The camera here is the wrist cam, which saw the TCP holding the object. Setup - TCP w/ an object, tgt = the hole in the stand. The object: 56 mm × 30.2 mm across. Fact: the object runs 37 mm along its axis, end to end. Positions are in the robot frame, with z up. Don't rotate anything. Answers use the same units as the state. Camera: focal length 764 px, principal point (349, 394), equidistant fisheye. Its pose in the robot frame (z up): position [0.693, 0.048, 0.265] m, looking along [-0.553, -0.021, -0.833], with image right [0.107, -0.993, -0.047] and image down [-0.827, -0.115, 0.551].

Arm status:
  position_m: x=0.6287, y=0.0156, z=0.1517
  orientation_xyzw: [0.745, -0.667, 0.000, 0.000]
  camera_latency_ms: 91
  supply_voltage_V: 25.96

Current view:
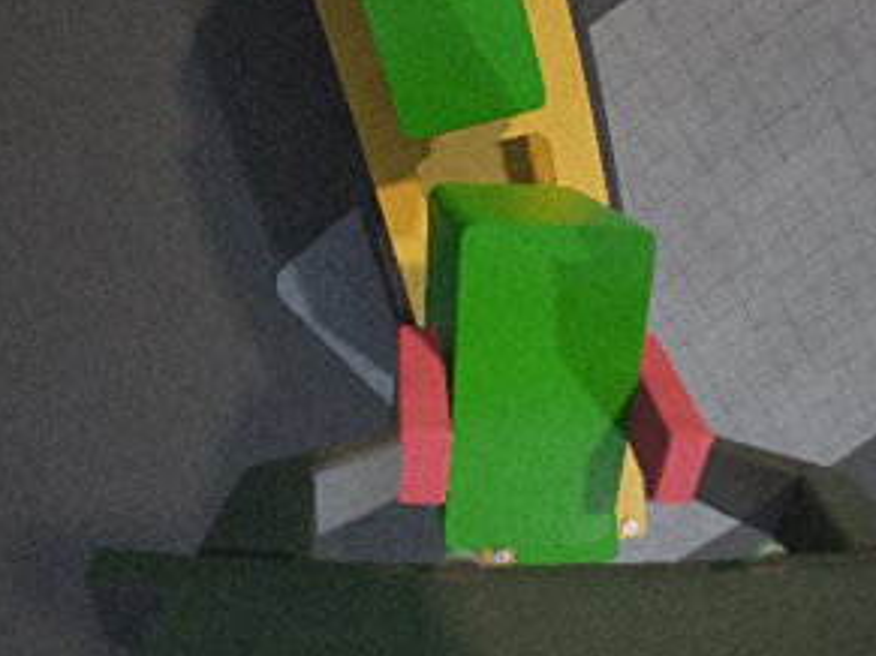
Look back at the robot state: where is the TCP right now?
x=0.6287, y=0.0156, z=0.1517
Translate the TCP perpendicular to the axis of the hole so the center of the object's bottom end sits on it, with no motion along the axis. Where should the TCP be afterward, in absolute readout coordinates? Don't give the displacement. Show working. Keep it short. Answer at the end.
Now at x=0.6287, y=0.0156, z=0.1517
Move by x=0.0007, y=-0.0062, z=0.0000
x: 0.6287 + 0.0007 = 0.6294
y: 0.0156 - 0.0062 = 0.0094
z: 0.1517 + 0.0000 = 0.1517
Final answer: x=0.6294, y=0.0094, z=0.1517
